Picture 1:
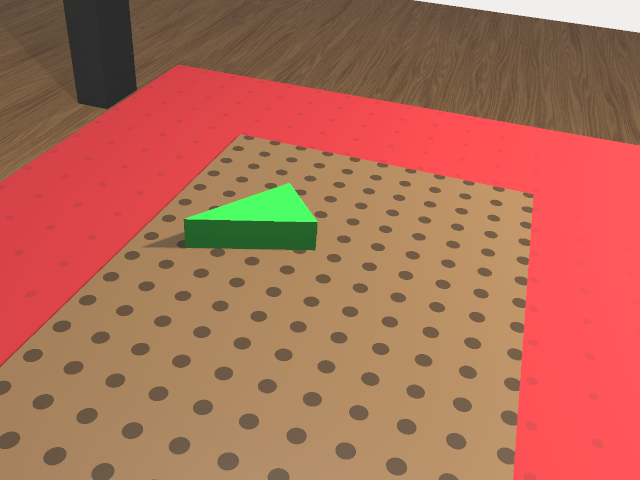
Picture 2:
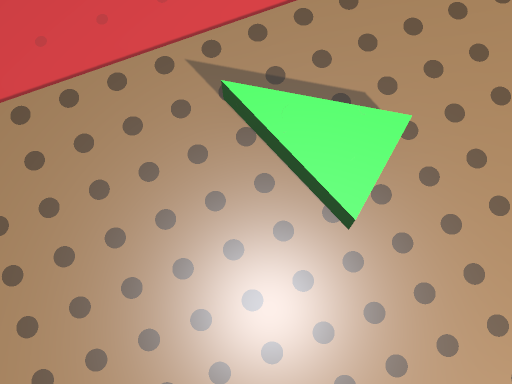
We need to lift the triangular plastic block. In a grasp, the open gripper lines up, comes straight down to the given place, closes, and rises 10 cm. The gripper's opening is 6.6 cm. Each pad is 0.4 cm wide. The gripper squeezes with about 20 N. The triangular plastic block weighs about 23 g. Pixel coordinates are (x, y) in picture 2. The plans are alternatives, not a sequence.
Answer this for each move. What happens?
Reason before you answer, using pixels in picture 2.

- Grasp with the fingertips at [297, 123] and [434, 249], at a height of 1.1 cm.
Way in: a finger hits the triangular plastic block at [293, 104].
Answer: A finger hits the triangular plastic block on the way in.

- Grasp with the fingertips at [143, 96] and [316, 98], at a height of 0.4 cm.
Way in: clear.
The fingers overlap it by 1.4 cm from their tips.
They meet a corner or a slope.
That's too steep for friction to hold.
Answer: It slips out as the fingers close.
